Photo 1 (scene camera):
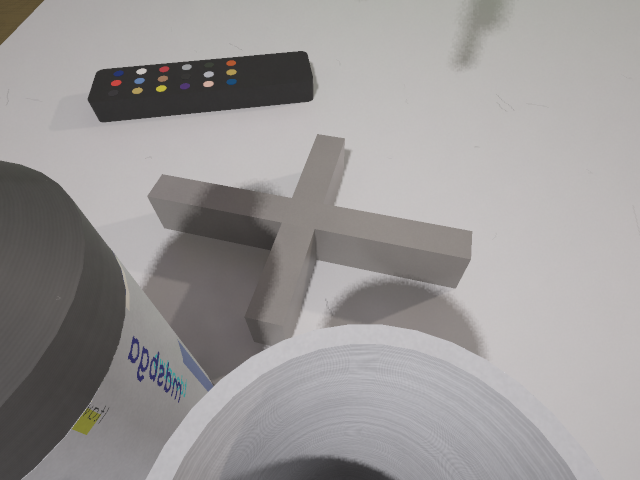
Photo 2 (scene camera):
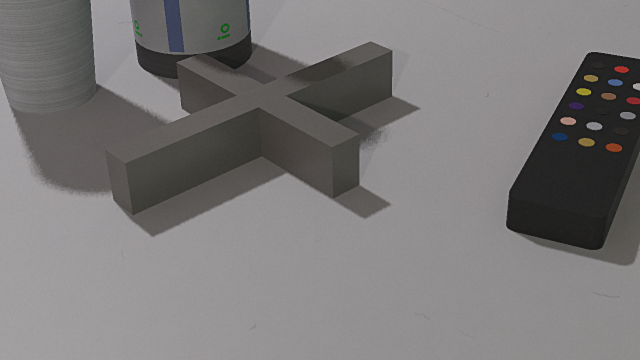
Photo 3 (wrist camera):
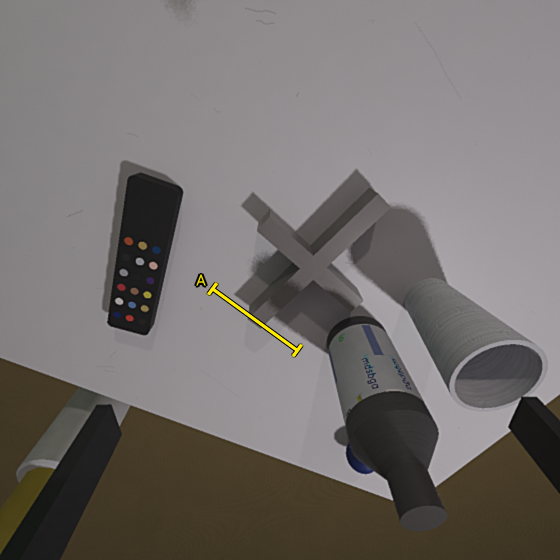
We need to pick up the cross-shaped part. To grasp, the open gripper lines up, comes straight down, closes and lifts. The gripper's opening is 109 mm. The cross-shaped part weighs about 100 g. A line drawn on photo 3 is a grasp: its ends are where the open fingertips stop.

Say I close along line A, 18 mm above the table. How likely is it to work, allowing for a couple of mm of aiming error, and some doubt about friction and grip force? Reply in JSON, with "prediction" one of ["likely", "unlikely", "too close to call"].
{"prediction": "likely"}

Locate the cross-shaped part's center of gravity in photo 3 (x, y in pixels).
(311, 262)
